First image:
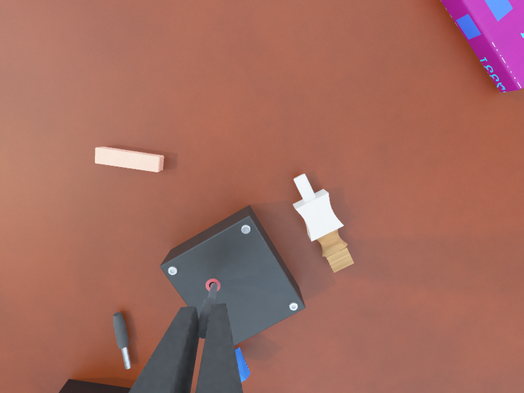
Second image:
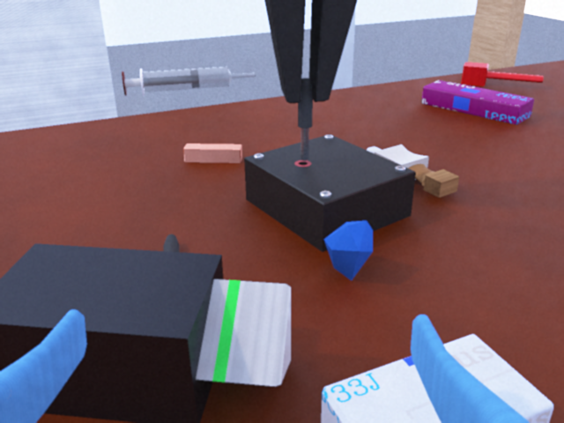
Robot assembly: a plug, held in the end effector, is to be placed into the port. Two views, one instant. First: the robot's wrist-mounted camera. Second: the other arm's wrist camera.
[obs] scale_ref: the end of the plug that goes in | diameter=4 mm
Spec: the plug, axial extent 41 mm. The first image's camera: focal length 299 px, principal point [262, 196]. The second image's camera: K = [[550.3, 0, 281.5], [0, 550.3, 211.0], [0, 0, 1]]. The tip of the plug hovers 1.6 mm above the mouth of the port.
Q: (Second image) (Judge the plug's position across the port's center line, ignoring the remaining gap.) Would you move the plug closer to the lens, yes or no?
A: Yes
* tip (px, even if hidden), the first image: [214, 285]
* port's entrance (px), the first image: [213, 285]
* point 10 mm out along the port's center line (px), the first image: [210, 294]
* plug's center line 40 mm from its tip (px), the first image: [203, 332]
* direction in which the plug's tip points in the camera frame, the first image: [-0.04, -0.21, 0.98]
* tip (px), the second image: [304, 159]
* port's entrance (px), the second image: [303, 163]
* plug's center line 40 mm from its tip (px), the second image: [305, 81]
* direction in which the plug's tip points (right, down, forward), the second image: [0.01, 0.88, 0.47]
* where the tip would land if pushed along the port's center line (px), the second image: [304, 162]
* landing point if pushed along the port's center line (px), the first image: [214, 284]
